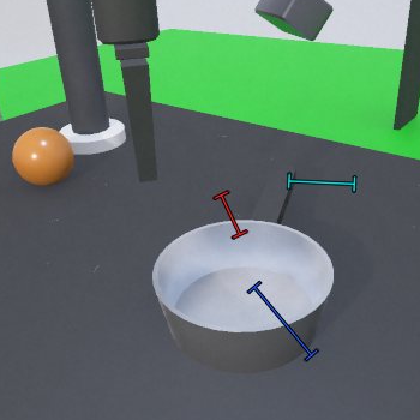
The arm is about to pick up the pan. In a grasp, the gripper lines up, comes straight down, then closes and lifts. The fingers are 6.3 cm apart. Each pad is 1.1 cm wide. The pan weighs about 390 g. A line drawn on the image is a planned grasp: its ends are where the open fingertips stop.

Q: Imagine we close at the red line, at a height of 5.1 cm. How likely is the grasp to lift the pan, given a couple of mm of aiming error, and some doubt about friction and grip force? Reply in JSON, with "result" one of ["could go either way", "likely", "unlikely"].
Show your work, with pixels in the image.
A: Open fingertips: (221, 195) and (239, 234)
Way in: clear.
Between the pads: nothing. They close 0.9 cm short of it.
Answer: {"result": "unlikely"}
